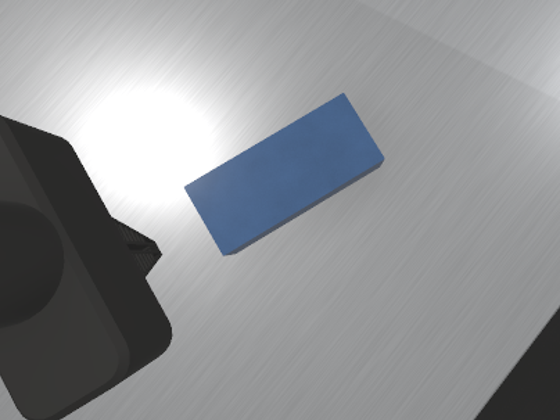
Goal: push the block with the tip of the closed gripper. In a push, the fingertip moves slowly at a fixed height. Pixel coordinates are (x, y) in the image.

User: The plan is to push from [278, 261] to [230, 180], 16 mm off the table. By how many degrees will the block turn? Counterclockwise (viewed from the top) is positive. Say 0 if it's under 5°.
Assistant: -42
